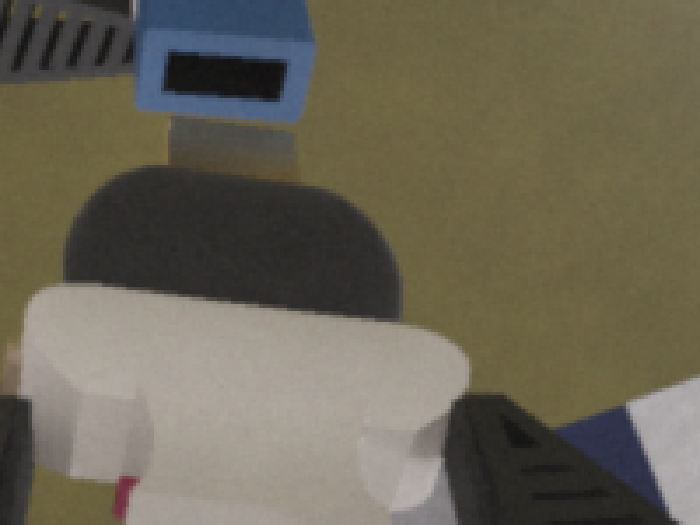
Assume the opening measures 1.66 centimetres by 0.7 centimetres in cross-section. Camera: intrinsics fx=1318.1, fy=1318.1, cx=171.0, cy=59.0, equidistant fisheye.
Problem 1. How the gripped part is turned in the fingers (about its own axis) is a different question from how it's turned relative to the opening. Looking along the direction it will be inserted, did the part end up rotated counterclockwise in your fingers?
No
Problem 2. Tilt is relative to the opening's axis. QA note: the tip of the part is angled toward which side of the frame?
Right
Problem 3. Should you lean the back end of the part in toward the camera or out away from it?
away
